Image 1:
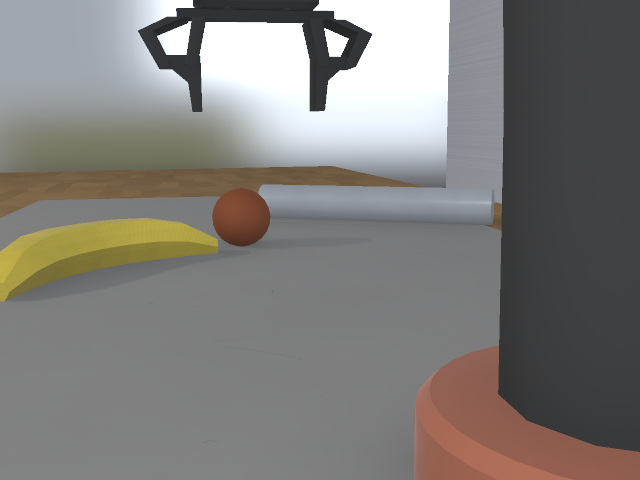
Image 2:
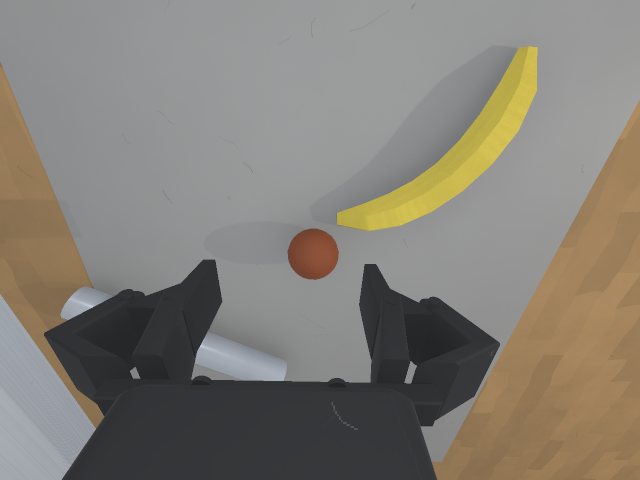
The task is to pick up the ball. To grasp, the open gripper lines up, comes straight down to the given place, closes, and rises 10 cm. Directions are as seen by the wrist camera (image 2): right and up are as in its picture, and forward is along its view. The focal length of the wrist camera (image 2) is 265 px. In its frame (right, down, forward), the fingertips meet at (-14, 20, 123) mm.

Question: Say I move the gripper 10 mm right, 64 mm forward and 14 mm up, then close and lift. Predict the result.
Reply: It's held firmly, and lifts cleanly.
